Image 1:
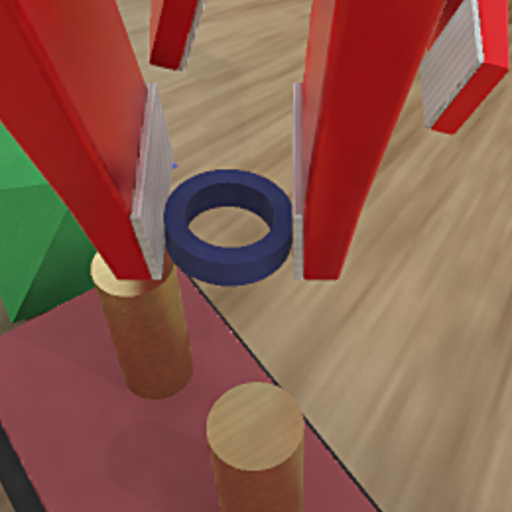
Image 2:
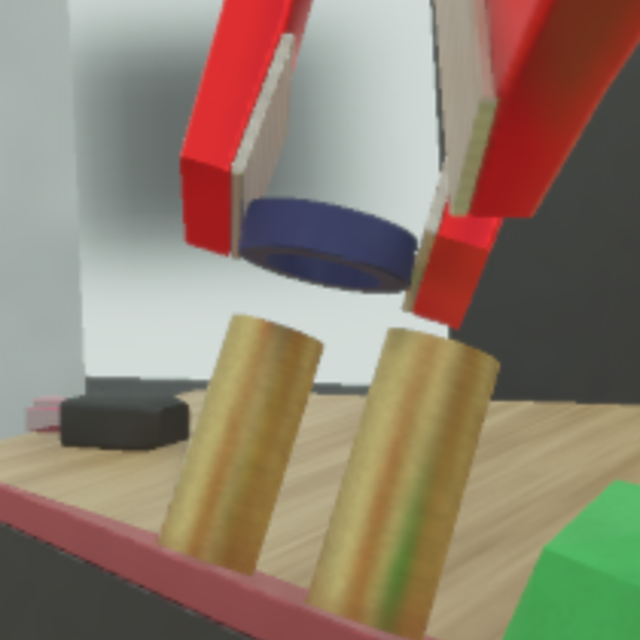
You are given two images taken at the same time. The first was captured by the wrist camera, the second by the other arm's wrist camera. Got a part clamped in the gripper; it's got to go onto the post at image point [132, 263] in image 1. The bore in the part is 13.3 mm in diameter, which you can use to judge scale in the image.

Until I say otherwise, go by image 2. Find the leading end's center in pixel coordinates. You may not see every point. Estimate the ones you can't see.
(322, 271)
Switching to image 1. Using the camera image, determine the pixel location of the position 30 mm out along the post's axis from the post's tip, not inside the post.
(95, 110)
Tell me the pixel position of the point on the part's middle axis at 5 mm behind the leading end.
(229, 215)
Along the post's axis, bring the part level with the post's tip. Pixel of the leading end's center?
(230, 253)
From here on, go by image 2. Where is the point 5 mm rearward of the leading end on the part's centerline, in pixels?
(331, 227)
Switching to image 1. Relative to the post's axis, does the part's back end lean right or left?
Right
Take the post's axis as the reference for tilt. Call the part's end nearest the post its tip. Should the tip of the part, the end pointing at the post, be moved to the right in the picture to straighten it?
Yes
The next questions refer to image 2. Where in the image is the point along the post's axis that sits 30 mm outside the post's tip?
(515, 96)
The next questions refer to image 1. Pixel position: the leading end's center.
(228, 237)
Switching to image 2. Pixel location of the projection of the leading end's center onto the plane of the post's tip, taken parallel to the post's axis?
(312, 302)
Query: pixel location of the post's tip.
(443, 347)
